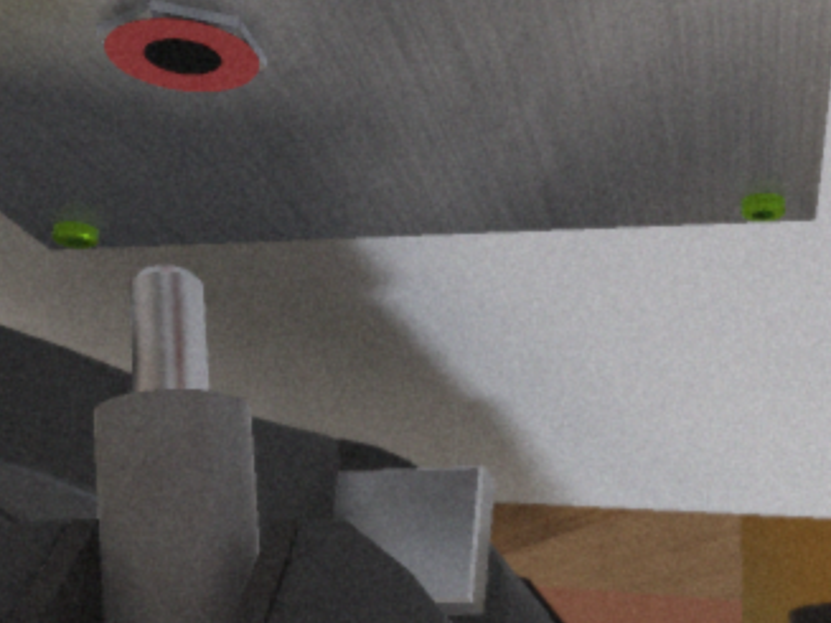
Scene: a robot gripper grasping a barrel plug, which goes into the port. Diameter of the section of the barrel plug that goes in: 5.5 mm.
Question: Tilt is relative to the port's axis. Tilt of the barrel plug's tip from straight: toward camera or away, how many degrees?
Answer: Away, 4°
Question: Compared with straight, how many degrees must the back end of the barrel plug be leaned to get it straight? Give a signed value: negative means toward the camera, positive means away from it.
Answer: +4°
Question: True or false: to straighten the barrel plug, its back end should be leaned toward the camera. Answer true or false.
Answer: false
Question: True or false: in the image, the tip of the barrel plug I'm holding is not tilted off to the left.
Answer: False
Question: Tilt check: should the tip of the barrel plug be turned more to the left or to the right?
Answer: right
